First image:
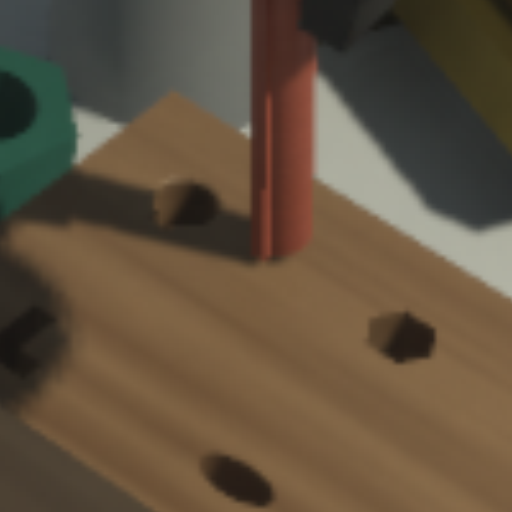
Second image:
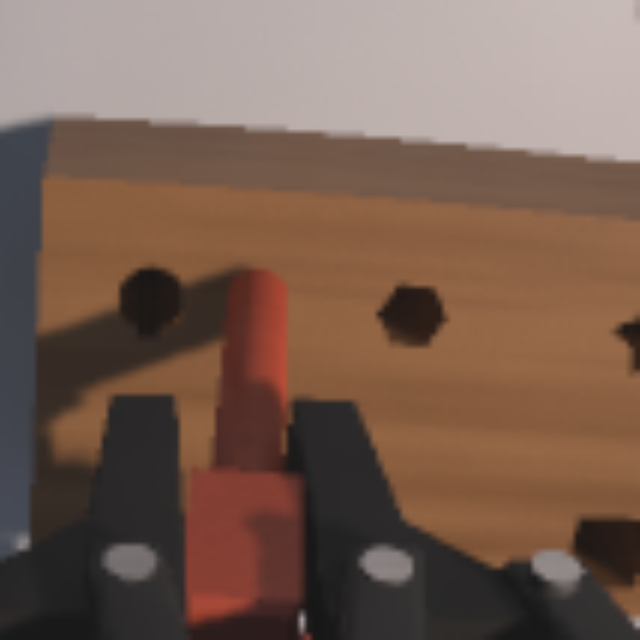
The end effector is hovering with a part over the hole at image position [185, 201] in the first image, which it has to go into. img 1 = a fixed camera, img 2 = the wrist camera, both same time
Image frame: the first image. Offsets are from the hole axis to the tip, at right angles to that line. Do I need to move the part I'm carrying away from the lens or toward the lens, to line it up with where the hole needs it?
I need to move it away from the lens.

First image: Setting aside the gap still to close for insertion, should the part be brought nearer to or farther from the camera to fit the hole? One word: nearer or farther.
farther

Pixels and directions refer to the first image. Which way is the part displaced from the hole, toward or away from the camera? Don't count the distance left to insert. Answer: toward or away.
toward

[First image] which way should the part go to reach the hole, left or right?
left

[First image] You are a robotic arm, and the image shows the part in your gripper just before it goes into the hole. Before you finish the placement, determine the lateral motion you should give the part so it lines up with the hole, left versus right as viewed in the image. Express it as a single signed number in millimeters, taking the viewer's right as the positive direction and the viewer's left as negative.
-12.7 mm

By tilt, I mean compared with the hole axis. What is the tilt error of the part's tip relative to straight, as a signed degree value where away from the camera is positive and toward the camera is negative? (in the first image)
+3.7°

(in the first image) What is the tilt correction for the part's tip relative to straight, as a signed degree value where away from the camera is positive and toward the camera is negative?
-3.7°

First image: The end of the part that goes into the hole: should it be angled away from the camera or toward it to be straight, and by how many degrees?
Toward the camera, 3.7°

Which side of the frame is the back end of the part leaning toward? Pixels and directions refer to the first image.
Left

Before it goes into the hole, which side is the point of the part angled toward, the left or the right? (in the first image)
It's angled toward the right.

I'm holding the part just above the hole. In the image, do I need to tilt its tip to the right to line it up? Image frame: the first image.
No
